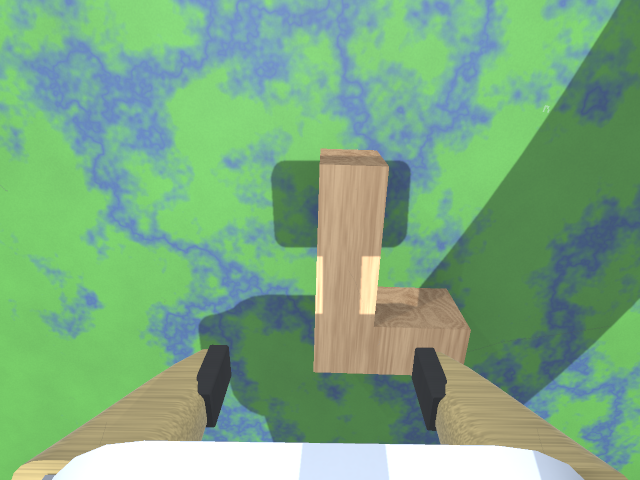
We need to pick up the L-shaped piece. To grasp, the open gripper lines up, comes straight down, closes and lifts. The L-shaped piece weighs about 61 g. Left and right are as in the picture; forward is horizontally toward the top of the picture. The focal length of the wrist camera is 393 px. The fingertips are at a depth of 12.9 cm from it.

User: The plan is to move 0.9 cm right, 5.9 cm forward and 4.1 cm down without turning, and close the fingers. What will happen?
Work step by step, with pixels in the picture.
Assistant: Open fingertips: [266, 158] and [428, 160]
Their height above the table: 2.1 cm
Way in: clear.
The fingers overlap it by 1.3 cm from their tips.
Width at the pads: 2.3 cm
Once gripped, the pads press on it head-on.
Weight: about 61 g
Center of mass: [366, 283], 5.4 cm horizontally from the middle of where it's gripped
The pads can hold that.
Answer: It's held firmly, and lifts cleanly.
